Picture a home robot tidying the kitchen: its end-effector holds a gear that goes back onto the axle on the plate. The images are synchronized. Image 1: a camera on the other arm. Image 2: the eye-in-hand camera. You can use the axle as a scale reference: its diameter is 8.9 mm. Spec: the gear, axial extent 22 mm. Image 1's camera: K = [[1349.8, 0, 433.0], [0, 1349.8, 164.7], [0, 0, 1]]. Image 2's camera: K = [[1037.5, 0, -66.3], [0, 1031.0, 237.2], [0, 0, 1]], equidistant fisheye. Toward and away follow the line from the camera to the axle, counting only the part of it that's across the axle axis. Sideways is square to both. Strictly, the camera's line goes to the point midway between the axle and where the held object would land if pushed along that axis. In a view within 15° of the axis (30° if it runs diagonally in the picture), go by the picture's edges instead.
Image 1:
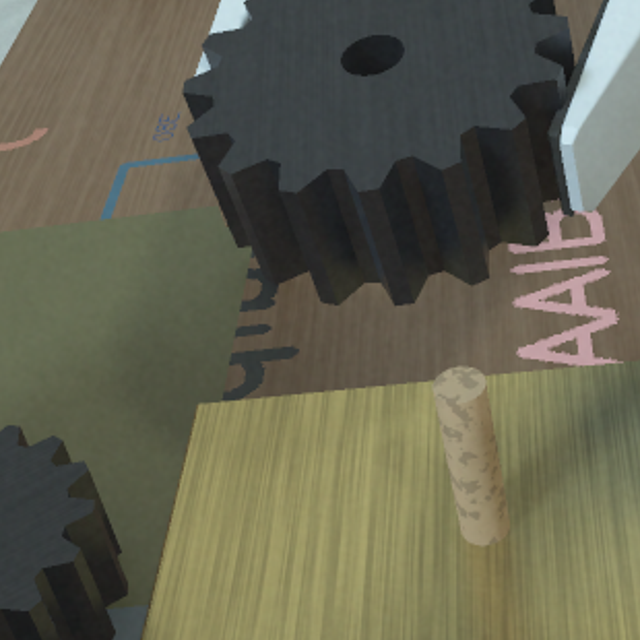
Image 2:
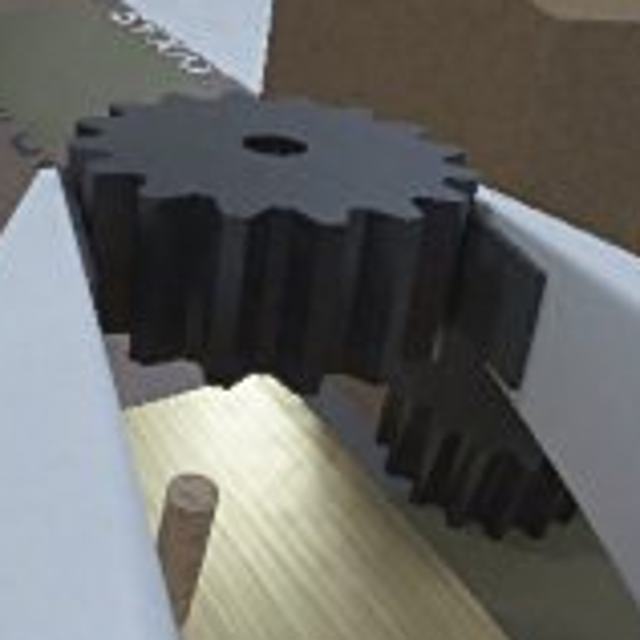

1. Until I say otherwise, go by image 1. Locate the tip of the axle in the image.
(459, 384)
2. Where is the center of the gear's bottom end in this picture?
(404, 167)
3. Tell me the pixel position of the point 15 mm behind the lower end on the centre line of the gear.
(383, 91)
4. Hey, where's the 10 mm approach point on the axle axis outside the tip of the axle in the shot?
(450, 338)
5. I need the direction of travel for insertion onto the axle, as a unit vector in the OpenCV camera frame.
[0.15, 0.83, 0.54]
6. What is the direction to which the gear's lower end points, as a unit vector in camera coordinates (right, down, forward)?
[0.19, 0.72, 0.66]
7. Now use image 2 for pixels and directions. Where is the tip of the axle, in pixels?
(193, 491)
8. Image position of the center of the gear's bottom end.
(258, 293)
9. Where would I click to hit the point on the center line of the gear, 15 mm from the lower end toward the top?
(269, 192)
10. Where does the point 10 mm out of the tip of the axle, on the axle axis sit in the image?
(202, 448)
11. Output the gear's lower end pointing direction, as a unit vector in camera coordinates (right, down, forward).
[0.02, 0.92, 0.39]
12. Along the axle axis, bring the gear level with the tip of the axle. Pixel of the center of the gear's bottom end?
(213, 498)
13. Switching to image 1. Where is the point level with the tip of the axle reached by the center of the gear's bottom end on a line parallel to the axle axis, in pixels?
(444, 375)
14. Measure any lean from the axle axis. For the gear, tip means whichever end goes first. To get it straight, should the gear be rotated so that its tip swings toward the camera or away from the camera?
Toward the camera
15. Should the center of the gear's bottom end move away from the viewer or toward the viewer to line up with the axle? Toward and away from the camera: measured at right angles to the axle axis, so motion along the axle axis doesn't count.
Toward
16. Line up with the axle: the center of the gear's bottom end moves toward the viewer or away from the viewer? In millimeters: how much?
Toward, 3.0 mm
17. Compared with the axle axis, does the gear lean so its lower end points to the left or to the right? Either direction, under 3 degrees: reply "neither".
Right
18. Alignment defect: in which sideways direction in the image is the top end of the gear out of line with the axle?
Left
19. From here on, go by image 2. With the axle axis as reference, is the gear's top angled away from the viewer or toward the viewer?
Away
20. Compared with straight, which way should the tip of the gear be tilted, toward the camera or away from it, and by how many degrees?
Away from the camera, 9°
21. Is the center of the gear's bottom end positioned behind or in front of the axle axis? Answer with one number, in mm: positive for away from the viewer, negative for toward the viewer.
-0.6
